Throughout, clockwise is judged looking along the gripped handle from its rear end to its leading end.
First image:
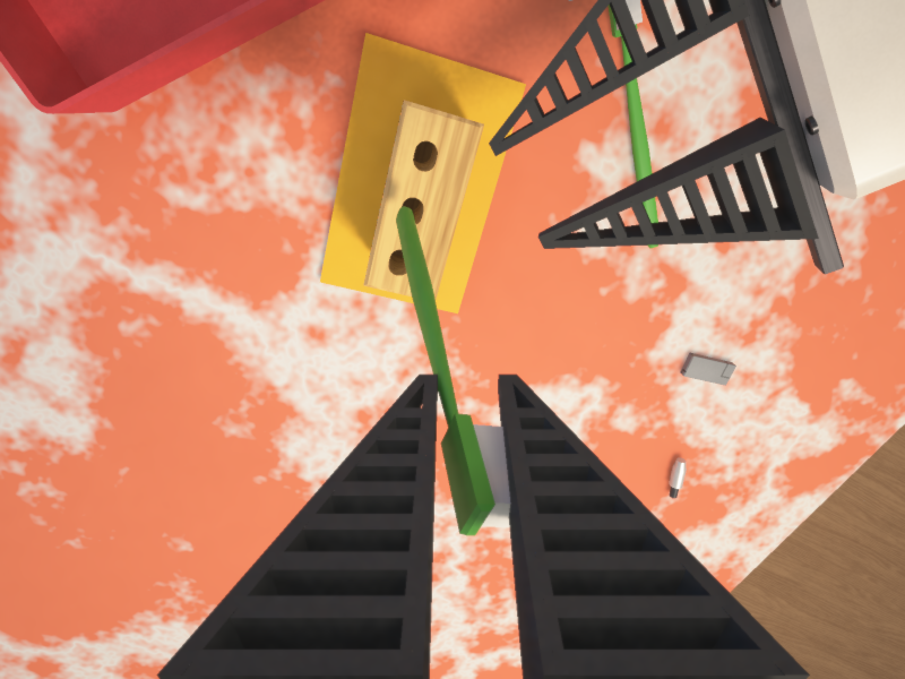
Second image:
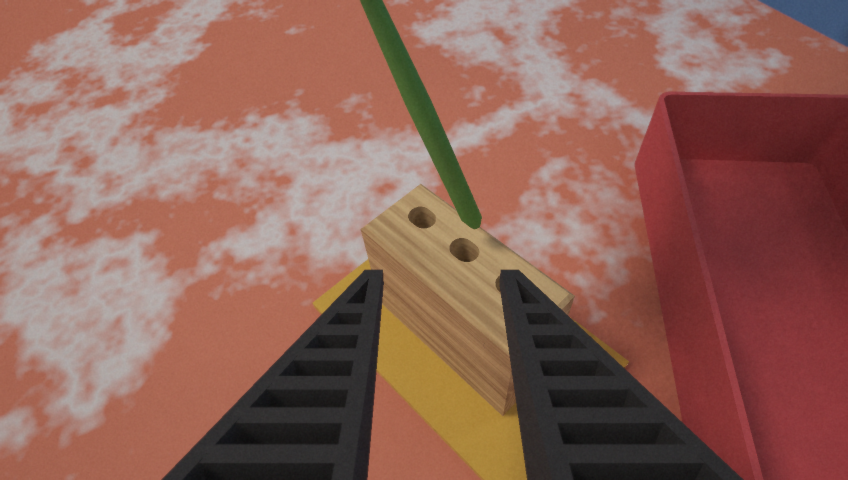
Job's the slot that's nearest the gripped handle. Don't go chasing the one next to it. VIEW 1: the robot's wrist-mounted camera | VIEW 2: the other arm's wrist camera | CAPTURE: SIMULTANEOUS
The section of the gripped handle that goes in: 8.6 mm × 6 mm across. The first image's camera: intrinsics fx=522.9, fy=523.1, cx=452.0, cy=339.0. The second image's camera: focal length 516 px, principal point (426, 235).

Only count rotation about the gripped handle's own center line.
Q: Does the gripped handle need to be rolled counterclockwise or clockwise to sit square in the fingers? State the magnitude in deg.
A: counterclockwise, 19°
